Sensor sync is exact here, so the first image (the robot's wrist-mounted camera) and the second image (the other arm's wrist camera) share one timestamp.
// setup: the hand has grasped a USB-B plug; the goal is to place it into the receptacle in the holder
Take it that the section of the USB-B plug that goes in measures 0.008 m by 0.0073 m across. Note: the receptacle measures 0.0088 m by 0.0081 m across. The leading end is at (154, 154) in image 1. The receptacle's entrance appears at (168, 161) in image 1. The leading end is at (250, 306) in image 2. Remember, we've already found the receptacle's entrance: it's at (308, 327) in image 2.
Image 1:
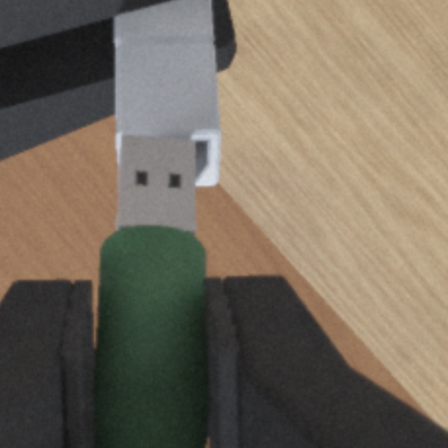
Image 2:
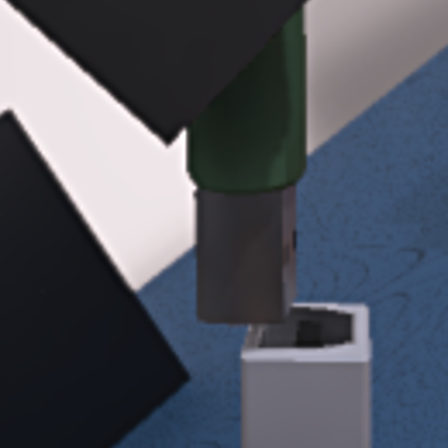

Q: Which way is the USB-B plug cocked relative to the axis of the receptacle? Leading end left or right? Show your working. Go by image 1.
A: Leading end at (154, 154)
30 mm back along its center line: (150, 411)
If it were straight, that would be at (163, 411)
The difference has a component of 13.5 px left
At about 10.42 px/mm, that's 13.5 / 10.42 = 1.3 mm
Its tail end leans asin(1.3 / 30) = 2° that way, so its leading end points right
So: right
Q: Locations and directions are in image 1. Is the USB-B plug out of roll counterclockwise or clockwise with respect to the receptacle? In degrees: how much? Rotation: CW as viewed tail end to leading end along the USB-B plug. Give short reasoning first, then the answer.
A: Across its leading end, its midline runs from (118, 151) to (190, 157)
Matched to the receptacle, that would run from (118, 154) to (191, 155)
So it's rolled about 7° clockwise
So: 7° clockwise
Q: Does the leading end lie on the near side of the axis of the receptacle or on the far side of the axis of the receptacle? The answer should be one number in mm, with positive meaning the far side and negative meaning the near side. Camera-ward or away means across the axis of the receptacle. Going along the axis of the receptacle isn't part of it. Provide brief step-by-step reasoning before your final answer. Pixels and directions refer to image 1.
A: Image 1: leading end at (154, 154), receptacle at (168, 161)
Image 2: leading end at (250, 306), receptacle at (308, 327)
Let g be the gap along the axis, d the offset away from image 1's camera, and s the offset to the right in image 1
s ≈ -1.5 mm
In image 1 it looks -0.8 mm out along the axis: 0.82 g + 0.57 d = -0.8
In image 2 it looks -5.1 mm across the axis (right is positive): 1.0 d + 0.05 s = -5.1
Solving: g = 2.5 mm, d = -5.0 mm
So: -5.0
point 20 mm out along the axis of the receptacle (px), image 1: (175, 318)
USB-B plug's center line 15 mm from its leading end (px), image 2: (247, 142)
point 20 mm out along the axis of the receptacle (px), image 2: (307, 109)
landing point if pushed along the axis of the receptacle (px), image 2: (251, 333)
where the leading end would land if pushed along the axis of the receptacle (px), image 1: (154, 136)
